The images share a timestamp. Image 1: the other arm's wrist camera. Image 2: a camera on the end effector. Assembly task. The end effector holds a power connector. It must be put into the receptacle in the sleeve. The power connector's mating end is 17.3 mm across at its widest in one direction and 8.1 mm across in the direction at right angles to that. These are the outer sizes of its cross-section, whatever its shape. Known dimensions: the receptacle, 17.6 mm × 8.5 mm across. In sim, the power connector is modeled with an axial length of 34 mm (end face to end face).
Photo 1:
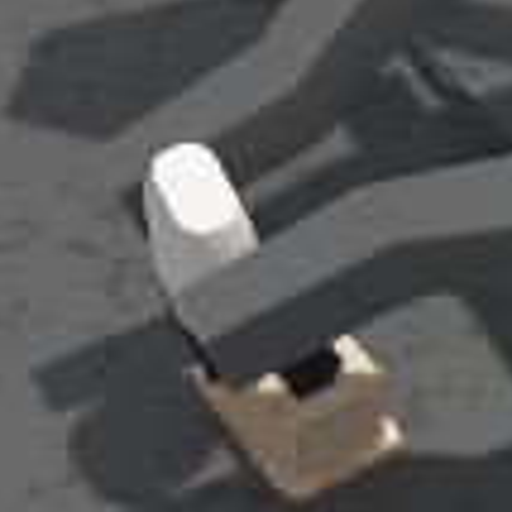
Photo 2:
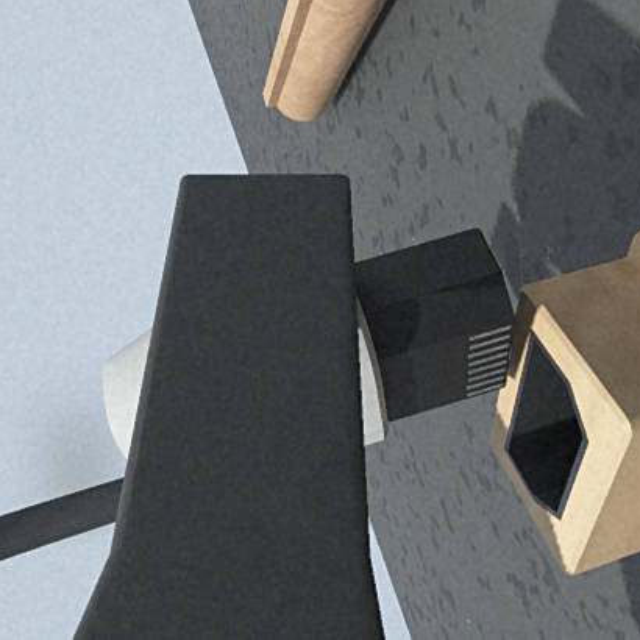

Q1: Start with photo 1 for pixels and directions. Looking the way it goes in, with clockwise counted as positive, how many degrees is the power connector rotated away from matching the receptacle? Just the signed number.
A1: +8
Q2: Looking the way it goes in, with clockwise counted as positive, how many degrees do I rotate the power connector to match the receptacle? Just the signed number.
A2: -8
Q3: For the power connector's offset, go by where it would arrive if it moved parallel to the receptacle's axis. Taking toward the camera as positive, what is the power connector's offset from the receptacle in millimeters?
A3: -3 mm
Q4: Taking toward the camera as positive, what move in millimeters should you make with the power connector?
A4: 3 mm
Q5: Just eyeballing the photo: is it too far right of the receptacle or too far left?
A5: It's too far left.
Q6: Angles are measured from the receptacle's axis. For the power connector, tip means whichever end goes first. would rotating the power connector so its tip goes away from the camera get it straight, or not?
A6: no
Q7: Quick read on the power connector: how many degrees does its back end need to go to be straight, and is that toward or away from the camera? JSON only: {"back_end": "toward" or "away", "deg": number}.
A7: {"back_end": "away", "deg": 9}
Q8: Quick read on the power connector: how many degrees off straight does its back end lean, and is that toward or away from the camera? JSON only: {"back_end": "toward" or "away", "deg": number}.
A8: {"back_end": "toward", "deg": 9}
